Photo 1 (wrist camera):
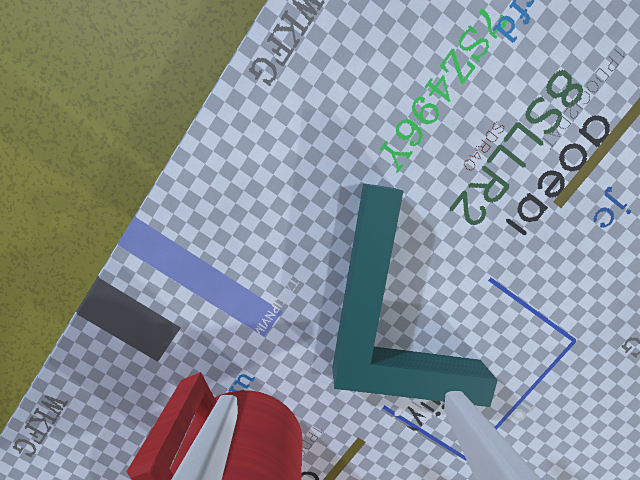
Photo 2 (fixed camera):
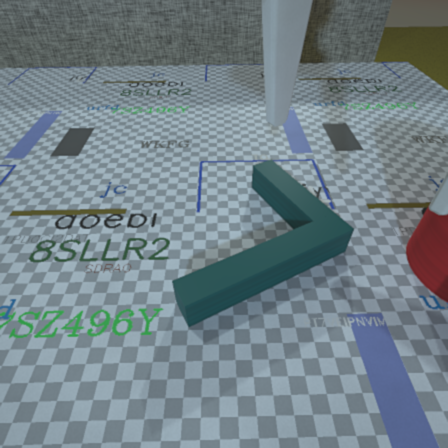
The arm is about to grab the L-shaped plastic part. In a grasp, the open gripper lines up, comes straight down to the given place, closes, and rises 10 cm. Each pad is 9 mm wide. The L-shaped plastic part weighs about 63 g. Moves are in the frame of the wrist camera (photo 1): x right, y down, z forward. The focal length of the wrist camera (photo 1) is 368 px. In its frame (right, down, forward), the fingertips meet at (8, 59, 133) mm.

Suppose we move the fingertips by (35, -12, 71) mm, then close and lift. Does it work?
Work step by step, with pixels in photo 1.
Open fingertips: (329, 326) and (464, 324)
Their height above the table: 16 mm
Way in: clear.
The fingers overlap it by 6 mm from their tips.
Width at the pads: 17 mm
Once gripped, the pads press on it about 5° from head-on.
Weight: about 63 g
Center of mass: (388, 323), 17 mm horizontally from the middle of where it's gripped
The pads can hold that.
Answer: Yes

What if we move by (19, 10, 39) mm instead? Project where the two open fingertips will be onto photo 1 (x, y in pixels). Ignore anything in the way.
(296, 389) and (456, 386)

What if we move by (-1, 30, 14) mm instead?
(243, 466) and (432, 462)

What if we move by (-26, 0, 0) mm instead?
(164, 404) and (373, 400)
